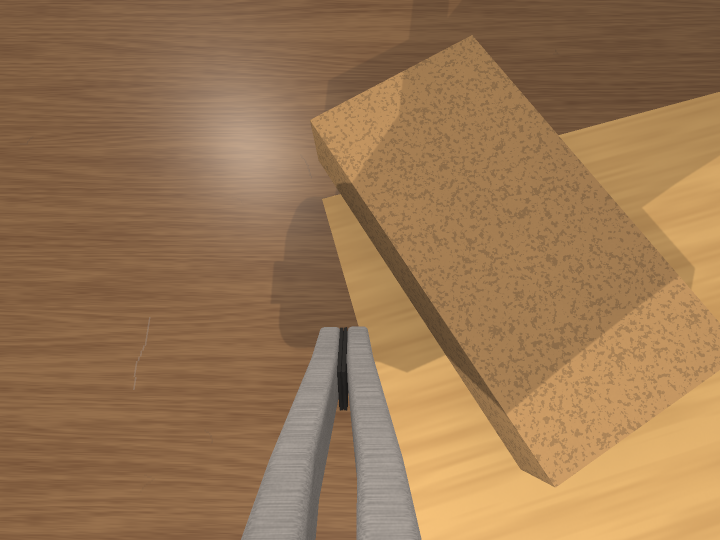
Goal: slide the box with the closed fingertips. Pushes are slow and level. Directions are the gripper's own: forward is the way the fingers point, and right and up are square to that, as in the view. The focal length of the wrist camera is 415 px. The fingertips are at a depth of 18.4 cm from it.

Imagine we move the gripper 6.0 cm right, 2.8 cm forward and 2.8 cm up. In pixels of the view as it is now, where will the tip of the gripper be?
[472, 258]

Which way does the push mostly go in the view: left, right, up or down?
right

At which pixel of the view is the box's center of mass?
[494, 239]

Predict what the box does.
It slides along with almost no turn.
